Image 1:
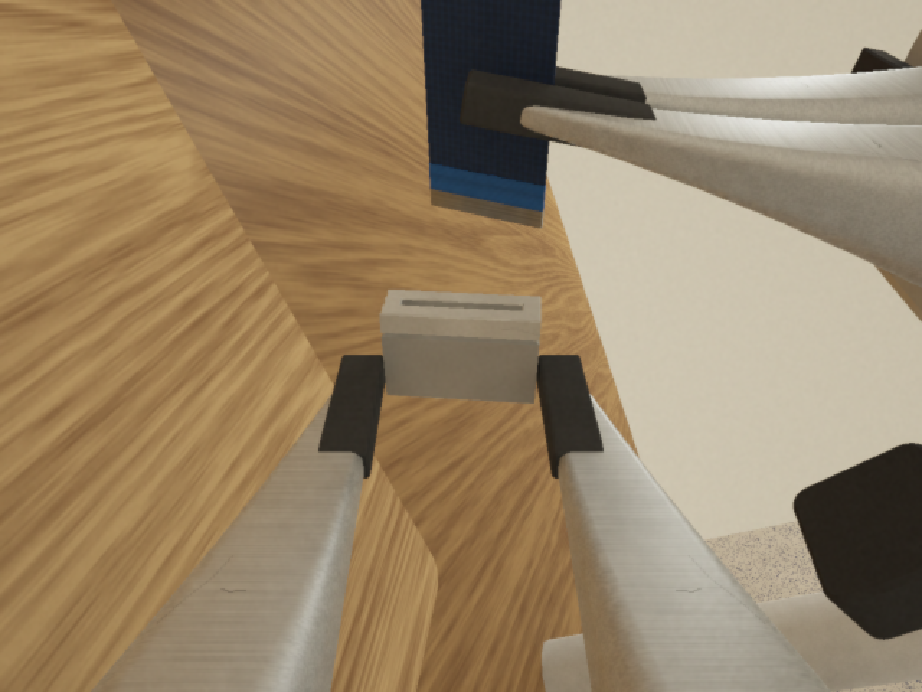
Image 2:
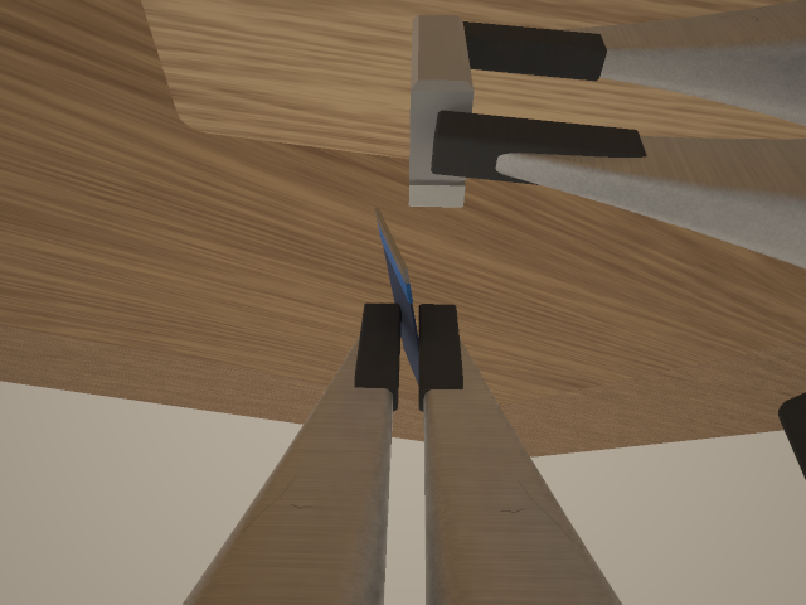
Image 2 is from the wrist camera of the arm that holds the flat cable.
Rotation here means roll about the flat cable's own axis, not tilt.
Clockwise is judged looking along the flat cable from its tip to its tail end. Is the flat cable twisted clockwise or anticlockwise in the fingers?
anticlockwise
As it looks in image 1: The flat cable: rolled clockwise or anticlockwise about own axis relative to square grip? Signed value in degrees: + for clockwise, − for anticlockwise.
17
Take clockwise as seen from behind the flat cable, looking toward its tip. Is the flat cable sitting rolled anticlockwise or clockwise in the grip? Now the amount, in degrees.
17° clockwise
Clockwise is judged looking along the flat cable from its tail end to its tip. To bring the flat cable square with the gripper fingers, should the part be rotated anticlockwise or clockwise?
anticlockwise
